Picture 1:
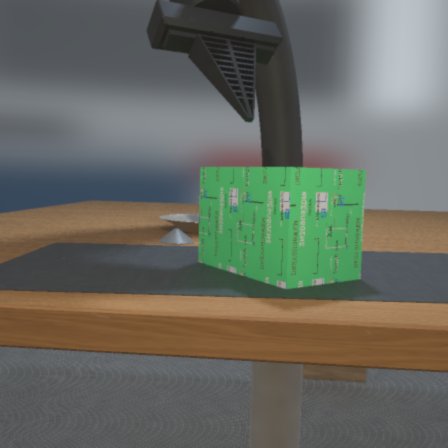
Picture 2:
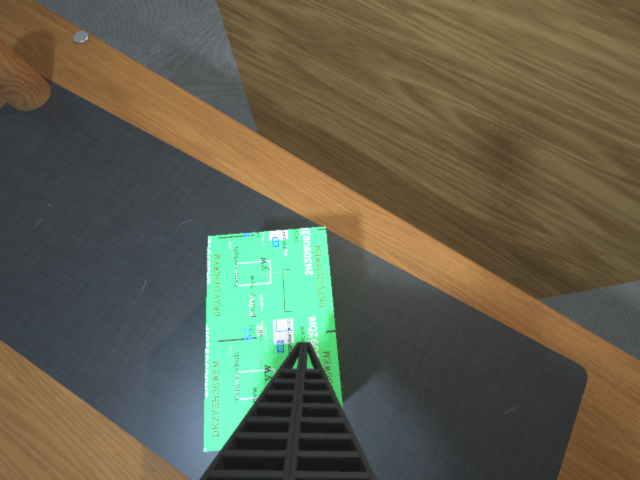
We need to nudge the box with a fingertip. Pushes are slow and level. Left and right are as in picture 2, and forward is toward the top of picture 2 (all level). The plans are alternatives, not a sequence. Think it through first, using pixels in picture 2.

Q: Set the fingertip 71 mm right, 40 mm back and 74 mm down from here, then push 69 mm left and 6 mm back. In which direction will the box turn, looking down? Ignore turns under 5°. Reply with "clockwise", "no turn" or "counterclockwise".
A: Center of mass: [279, 330]
Path: [411, 405] to [313, 414]
Looking along the push, its line passes 59 mm left of the center of mass.
Pushing on the left turns it clockwise.
Answer: clockwise

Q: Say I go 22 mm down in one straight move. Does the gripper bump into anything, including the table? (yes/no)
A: Path of the gripper's tip: [304, 346] to [306, 345]
Height above the table: 137 mm to 115 mm
Nothing is in the way.
Answer: no
